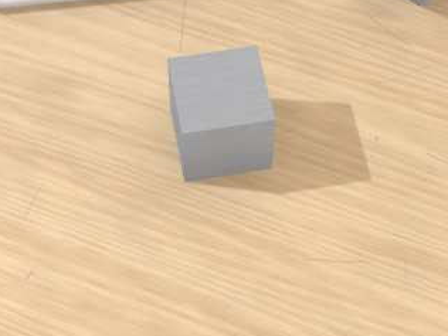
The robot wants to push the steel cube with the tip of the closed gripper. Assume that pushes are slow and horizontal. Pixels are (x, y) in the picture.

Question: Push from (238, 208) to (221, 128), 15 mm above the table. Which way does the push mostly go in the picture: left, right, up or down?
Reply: up

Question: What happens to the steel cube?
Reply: It slides along with almost no turn.
